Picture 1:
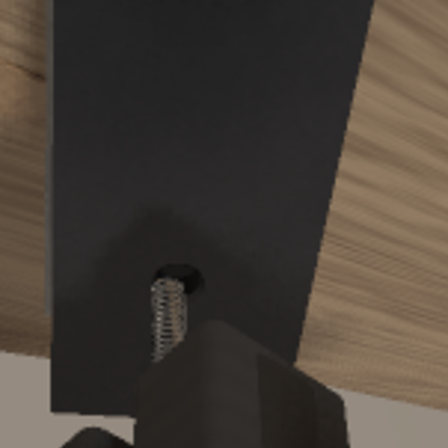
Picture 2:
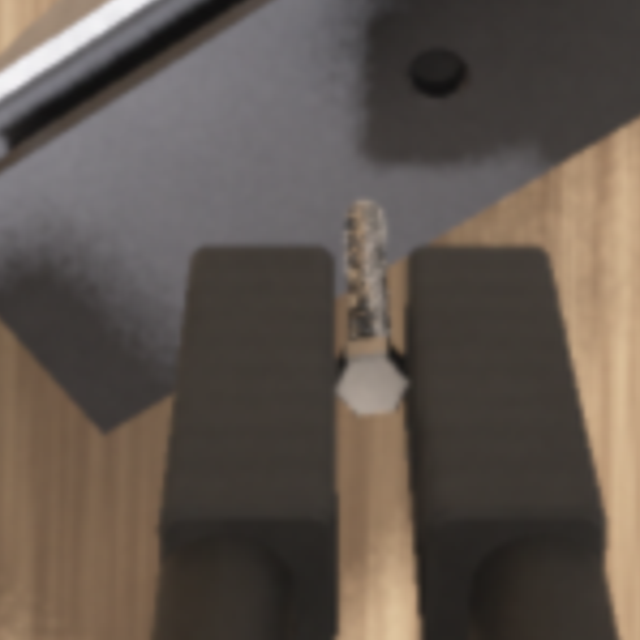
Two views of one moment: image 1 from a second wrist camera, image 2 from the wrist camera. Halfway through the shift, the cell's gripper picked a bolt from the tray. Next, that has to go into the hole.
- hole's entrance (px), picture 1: (178, 284)
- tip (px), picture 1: (167, 289)
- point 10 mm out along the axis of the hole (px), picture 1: (178, 354)
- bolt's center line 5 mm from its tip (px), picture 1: (168, 328)
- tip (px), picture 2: (364, 215)
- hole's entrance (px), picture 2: (437, 78)
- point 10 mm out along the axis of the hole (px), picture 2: (445, 137)
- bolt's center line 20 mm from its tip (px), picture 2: (370, 365)
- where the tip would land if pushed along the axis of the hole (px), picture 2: (361, 146)
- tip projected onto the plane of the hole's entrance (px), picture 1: (168, 211)
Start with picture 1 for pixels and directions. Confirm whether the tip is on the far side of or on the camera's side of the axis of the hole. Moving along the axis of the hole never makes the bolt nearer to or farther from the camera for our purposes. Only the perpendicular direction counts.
camera's side
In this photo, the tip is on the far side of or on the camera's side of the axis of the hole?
camera's side
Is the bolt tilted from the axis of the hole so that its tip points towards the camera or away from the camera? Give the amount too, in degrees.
towards, 1°
